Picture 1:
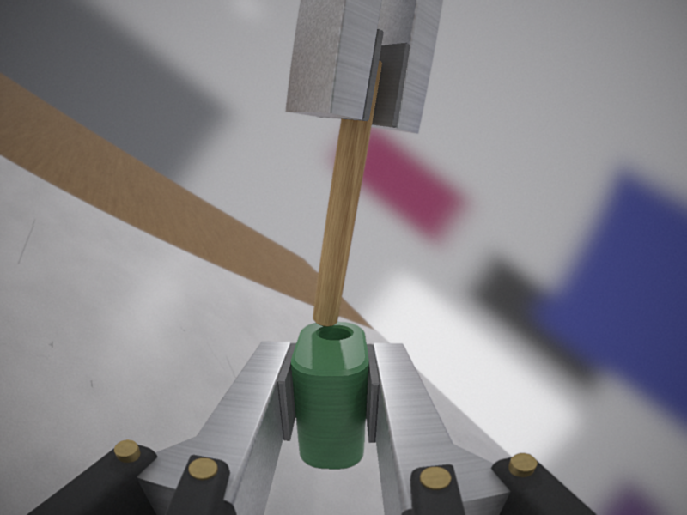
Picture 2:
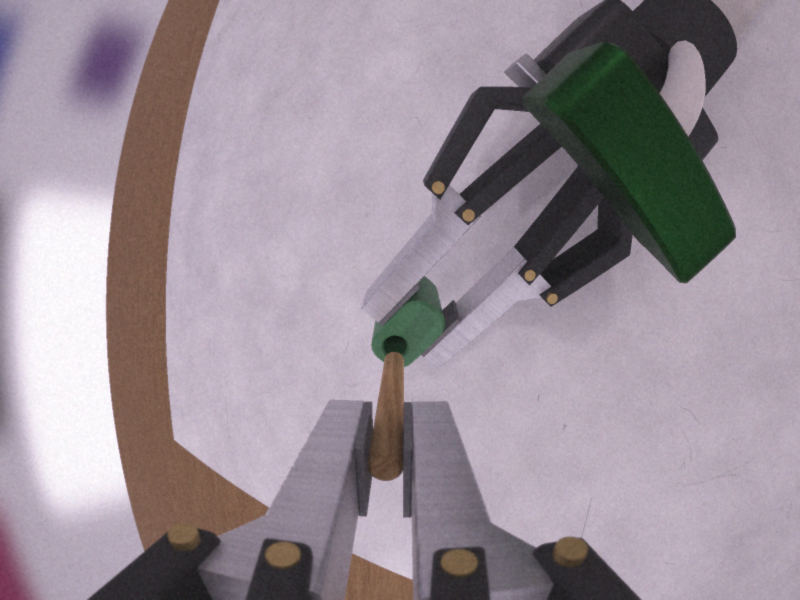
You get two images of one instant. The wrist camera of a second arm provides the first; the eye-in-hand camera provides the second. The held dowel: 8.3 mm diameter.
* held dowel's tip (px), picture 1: (324, 321)
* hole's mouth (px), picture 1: (334, 332)
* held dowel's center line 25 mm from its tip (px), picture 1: (336, 248)
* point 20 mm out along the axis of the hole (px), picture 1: (334, 269)
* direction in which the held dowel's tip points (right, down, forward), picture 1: [-0.15, 0.92, 0.36]
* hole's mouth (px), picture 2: (395, 347)
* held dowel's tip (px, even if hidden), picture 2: (394, 360)
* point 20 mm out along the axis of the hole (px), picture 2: (393, 373)
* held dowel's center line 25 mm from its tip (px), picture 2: (392, 382)
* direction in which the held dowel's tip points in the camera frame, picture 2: [0.01, -0.16, 0.99]
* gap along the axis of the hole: 2 mm
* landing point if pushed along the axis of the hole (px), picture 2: (394, 358)
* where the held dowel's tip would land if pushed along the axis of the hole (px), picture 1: (324, 326)
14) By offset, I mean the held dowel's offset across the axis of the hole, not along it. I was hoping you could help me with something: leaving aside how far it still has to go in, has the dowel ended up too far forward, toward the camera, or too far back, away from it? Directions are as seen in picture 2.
back
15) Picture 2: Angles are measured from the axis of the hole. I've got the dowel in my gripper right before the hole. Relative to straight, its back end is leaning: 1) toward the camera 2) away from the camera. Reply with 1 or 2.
1
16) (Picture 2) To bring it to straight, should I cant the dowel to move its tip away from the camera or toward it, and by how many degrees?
Tip toward the camera, 13.2°
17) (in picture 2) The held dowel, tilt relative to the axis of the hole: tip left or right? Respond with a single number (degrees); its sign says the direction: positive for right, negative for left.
0.7
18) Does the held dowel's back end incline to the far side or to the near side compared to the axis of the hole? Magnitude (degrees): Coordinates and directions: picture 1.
near side, 10.4°
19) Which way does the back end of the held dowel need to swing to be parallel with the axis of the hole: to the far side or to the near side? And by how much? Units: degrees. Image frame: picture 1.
far side, 10.4°
